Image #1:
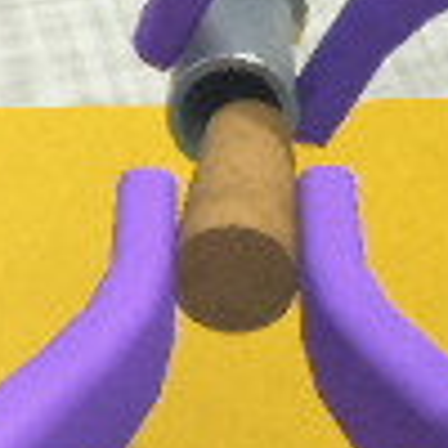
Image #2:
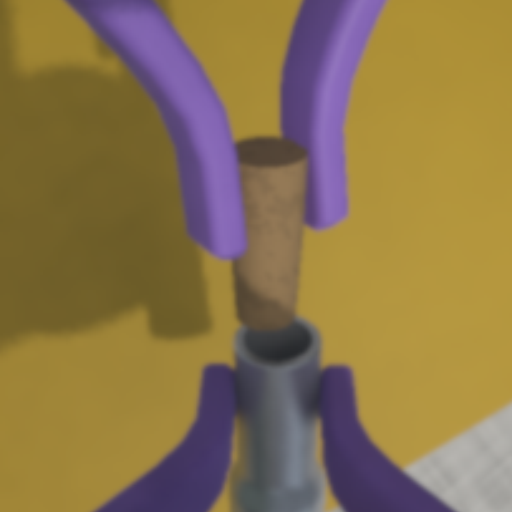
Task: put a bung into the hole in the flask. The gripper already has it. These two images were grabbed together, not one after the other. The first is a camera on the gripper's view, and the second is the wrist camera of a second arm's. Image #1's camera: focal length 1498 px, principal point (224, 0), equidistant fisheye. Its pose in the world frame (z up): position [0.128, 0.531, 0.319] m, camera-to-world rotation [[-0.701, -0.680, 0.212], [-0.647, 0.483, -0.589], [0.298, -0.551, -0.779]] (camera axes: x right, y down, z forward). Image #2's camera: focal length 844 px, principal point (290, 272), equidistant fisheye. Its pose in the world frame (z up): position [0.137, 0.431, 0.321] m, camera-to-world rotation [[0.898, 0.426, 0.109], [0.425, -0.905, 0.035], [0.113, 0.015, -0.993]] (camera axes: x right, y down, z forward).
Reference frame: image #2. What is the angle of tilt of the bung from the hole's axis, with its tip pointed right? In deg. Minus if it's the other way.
0

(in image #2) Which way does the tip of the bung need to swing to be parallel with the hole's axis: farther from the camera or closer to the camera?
Farther
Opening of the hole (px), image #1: (231, 116)
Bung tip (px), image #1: (248, 140)
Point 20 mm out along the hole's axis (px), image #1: (227, 183)
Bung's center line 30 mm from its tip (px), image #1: (234, 267)
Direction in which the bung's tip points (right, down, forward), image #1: [0.07, -0.37, 0.93]
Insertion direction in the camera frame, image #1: [0.03, -0.32, 0.95]
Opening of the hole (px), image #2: (277, 338)
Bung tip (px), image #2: (265, 313)
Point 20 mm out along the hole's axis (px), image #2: (278, 251)
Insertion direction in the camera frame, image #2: [-0.01, 0.82, 0.57]
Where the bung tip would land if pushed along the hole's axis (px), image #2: (265, 340)
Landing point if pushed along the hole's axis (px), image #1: (249, 120)
